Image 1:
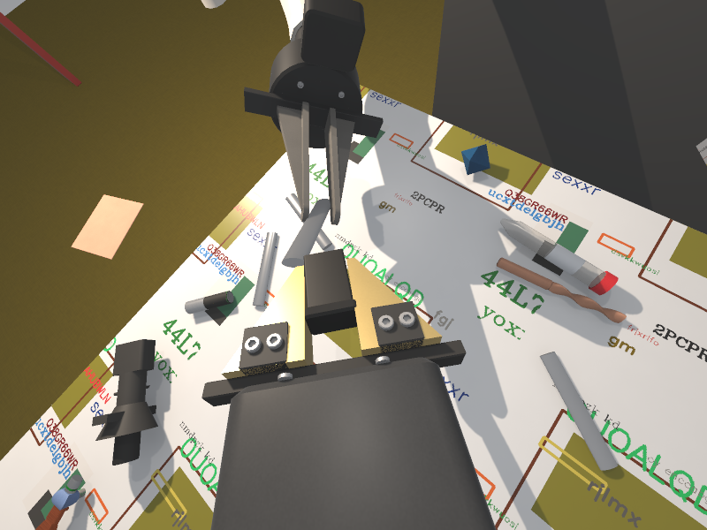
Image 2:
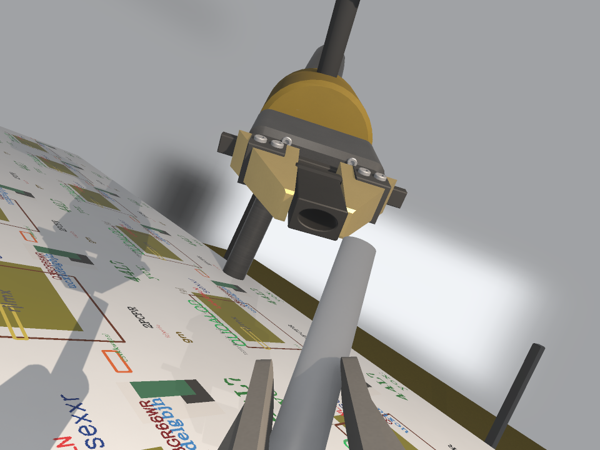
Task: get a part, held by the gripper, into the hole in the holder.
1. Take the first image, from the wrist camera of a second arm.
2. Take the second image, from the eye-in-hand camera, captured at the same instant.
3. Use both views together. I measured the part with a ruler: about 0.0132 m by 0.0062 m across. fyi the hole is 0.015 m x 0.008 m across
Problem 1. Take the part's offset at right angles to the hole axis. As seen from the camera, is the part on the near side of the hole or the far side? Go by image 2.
far
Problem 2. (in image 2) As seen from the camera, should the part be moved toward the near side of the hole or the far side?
near
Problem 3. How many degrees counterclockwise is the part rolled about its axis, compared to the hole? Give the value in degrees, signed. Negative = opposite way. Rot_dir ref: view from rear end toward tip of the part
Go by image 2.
0.2
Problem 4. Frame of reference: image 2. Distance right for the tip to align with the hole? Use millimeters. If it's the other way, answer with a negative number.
-13.2
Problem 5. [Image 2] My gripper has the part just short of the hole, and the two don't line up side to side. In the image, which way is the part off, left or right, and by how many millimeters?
Right, 13.2 mm
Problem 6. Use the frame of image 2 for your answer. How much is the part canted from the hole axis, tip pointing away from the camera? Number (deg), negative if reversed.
-5.5
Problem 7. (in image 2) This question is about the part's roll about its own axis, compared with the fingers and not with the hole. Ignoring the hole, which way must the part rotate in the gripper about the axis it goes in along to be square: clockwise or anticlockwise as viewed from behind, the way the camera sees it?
anticlockwise
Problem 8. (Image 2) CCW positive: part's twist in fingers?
-17.9°
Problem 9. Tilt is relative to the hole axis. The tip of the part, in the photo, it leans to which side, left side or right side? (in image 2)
right
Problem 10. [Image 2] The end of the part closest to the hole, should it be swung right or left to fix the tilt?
It should be swung left.
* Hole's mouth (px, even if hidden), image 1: (325, 260)
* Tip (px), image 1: (293, 262)
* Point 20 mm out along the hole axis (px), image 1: (321, 235)
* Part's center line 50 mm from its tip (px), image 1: (314, 222)
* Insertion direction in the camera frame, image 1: [0.17, 0.71, -0.68]
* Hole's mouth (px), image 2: (317, 220)
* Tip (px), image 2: (359, 245)
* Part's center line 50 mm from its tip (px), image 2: (325, 354)
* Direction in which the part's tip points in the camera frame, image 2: [0.30, -0.56, 0.77]
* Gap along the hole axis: 5.1 mm
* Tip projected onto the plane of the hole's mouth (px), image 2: (357, 238)
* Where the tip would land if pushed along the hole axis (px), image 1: (293, 269)
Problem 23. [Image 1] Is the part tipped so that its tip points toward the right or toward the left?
Its tip points toward the left.
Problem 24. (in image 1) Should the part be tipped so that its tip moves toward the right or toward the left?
Its tip should move toward the right.
